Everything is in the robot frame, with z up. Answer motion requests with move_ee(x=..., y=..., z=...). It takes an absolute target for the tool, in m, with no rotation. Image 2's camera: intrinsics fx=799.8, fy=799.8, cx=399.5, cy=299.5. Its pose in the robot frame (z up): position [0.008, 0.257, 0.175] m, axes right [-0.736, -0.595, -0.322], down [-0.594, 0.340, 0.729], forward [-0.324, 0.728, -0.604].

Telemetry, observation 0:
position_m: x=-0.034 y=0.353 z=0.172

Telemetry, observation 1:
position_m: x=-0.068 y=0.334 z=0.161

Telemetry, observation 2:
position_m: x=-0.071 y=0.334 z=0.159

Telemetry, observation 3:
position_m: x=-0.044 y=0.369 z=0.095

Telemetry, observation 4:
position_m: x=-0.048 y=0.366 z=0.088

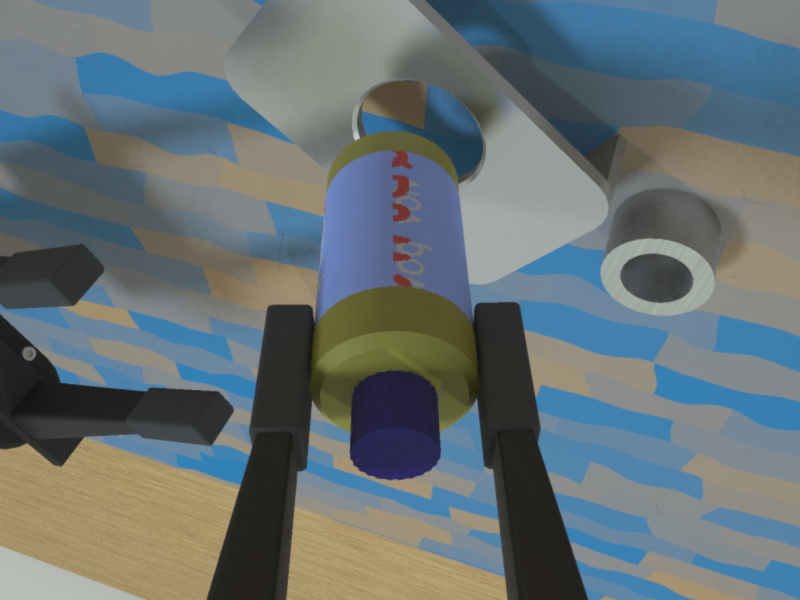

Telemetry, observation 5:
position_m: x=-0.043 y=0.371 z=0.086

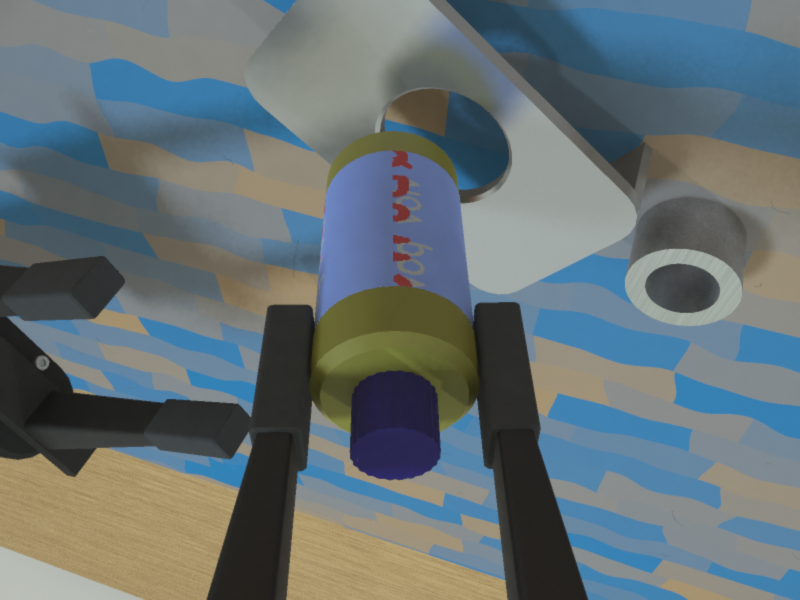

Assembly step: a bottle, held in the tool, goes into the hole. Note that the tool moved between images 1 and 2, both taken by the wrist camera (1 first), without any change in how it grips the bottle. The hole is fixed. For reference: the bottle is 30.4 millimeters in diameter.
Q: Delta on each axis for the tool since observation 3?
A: x=0.001 y=0.002 z=-0.009
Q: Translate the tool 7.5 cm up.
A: move_ee(x=-0.043, y=0.371, z=0.161)
